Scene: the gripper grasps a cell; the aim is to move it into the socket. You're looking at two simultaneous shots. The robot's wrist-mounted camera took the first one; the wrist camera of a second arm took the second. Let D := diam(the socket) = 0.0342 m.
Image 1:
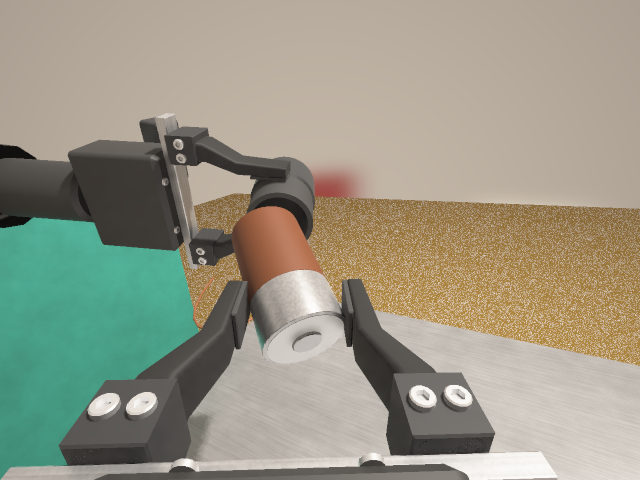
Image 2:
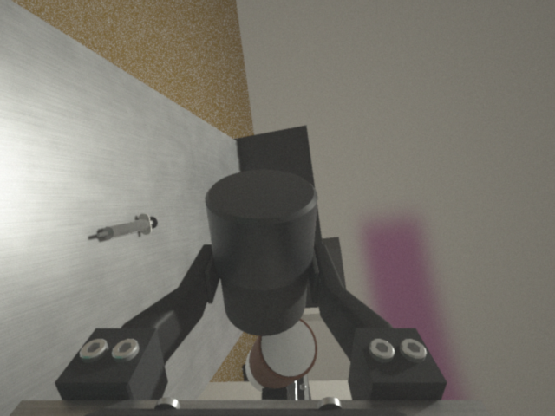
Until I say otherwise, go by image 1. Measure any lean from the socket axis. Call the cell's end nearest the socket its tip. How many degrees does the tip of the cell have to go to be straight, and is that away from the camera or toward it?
8°, away from the camera
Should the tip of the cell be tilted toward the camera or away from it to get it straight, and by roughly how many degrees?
Away from the camera, 8°
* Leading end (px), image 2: x=288, y=344
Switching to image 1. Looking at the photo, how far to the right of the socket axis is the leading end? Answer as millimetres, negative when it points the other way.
-6.3
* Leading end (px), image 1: x=265, y=233
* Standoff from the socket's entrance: 31.0 mm
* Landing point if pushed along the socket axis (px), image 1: x=271, y=205
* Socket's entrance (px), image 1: x=279, y=223
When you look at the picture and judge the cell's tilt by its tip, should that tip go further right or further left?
The tip should go further right.
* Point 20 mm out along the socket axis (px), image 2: x=266, y=325
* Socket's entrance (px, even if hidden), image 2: x=265, y=299
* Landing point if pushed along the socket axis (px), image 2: x=289, y=305
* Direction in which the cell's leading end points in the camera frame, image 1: [-0.36, -0.66, 0.66]
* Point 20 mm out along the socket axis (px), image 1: x=276, y=242
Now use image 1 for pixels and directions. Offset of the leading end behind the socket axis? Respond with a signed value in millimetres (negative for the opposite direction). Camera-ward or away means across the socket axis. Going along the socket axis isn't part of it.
-11.0
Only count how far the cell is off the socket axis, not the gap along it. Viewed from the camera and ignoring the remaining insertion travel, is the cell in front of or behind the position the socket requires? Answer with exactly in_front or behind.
in_front
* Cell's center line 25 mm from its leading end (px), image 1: x=279, y=269
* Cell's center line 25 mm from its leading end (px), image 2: x=279, y=354
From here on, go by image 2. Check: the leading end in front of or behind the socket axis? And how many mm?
3.9 mm in front
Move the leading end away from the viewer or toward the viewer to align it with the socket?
Away
